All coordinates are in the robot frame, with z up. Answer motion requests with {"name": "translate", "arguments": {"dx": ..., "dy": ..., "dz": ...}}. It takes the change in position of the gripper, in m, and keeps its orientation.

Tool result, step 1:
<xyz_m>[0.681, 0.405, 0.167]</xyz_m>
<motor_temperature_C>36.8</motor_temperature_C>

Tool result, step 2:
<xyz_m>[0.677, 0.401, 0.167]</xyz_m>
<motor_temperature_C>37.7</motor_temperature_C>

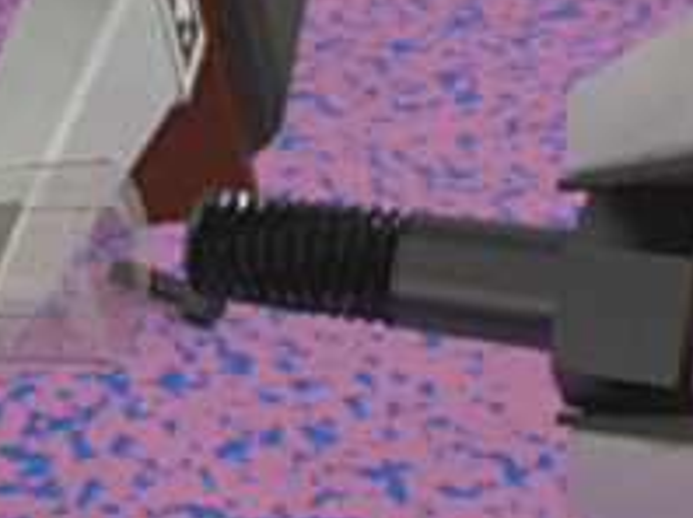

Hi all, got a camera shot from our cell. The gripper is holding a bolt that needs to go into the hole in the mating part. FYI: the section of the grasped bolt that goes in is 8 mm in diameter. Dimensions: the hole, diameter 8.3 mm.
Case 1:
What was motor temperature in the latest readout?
37.7 C
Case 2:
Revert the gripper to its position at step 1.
{"name": "translate", "arguments": {"dx": 0.004, "dy": 0.004, "dz": 0.000}}
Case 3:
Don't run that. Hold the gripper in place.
{"name": "translate", "arguments": {"dx": 0.000, "dy": 0.000, "dz": 0.000}}
